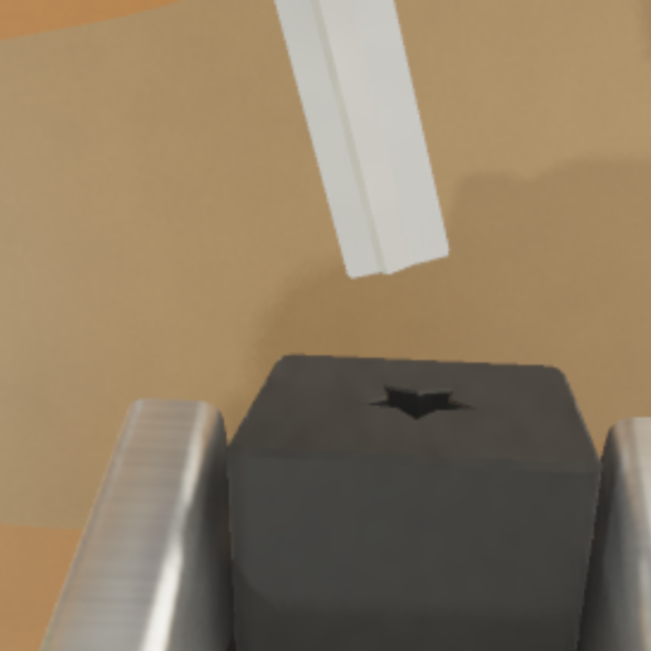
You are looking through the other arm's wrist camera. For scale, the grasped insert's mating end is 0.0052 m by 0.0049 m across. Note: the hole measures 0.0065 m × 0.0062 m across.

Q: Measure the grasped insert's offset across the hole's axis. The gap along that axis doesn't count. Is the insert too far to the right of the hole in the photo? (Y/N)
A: N
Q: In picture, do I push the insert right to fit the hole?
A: Yes
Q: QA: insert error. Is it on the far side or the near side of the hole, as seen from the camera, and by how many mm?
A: Near side, 8 mm
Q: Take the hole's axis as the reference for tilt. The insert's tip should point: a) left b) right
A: a
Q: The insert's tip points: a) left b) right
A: b
